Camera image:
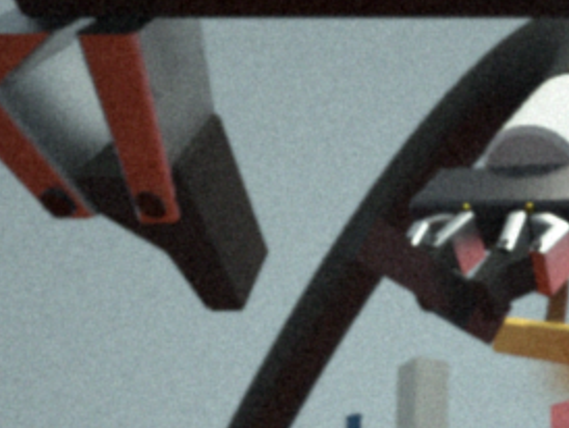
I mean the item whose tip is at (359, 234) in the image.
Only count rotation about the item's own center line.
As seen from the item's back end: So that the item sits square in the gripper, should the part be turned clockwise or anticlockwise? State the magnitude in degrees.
clockwise, 19°
